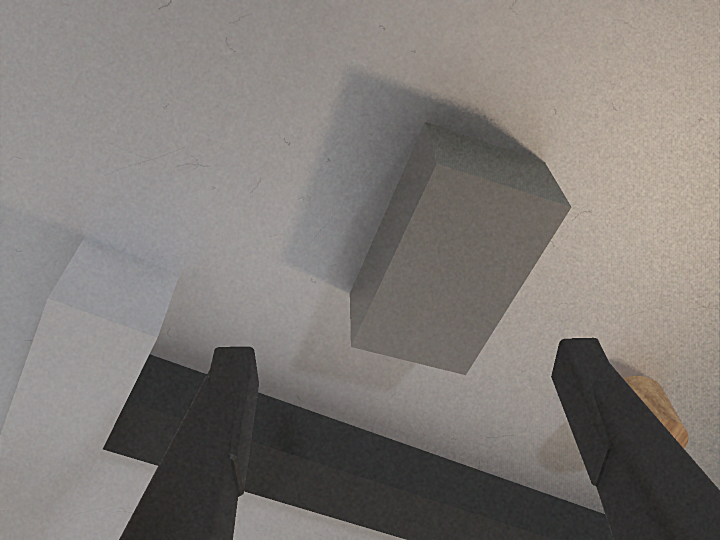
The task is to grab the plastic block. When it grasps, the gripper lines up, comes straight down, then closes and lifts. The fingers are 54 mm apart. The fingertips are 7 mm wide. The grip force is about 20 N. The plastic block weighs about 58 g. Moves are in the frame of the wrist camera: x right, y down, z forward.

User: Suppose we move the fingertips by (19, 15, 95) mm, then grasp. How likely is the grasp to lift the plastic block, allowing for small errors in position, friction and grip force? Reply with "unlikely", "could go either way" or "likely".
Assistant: unlikely

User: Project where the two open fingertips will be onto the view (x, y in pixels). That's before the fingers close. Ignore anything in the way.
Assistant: (361, 368) and (524, 364)
